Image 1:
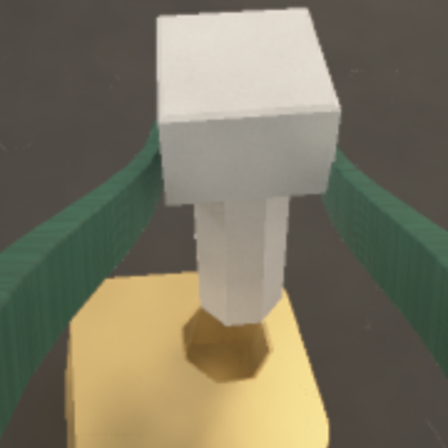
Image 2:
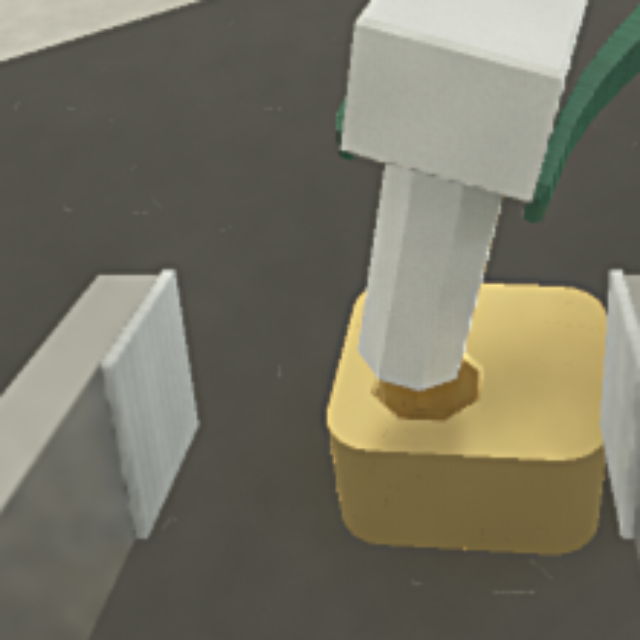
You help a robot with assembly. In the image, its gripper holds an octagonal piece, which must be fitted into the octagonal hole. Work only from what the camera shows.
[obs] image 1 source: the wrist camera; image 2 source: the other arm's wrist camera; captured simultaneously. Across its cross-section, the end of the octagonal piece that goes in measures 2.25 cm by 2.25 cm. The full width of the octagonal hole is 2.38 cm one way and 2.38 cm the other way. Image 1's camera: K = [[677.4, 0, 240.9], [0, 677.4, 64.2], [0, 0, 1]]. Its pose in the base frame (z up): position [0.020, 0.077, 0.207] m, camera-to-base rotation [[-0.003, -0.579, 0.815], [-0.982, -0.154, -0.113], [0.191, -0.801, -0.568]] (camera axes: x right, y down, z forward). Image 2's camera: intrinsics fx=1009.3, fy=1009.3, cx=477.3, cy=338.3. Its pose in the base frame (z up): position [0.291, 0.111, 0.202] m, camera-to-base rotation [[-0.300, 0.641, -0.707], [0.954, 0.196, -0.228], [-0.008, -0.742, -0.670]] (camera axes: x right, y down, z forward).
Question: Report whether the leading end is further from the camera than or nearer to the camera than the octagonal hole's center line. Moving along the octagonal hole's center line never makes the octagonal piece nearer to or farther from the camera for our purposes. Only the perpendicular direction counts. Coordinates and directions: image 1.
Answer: further
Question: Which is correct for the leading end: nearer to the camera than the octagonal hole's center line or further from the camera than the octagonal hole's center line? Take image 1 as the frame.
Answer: further
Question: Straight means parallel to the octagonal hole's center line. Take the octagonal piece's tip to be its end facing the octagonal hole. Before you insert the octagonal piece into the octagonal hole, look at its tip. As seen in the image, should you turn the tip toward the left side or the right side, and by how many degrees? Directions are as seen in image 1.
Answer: The left side, 10 degrees
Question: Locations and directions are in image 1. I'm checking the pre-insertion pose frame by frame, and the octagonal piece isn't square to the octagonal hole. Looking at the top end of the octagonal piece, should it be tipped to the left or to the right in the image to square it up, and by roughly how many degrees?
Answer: To the right, about 10°
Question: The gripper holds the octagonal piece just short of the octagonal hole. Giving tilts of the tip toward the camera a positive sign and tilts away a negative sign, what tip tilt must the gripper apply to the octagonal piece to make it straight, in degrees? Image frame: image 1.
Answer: +6°
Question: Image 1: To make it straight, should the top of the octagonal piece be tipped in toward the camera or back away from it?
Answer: It should be tipped 6 degrees back away from the camera.
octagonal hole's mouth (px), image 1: [226, 337]
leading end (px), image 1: [239, 287]
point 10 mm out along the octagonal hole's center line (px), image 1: [232, 317]
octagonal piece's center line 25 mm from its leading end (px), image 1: [239, 230]
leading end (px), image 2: [411, 351]
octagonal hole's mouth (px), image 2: [428, 380]
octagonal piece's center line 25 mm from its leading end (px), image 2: [429, 264]
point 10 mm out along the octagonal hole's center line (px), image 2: [426, 349]
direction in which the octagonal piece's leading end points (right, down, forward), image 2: [-0.19, 0.73, 0.66]
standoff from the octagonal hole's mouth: 14.8 mm
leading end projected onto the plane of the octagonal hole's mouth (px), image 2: [415, 398]
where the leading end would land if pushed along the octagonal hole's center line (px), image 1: [229, 318]
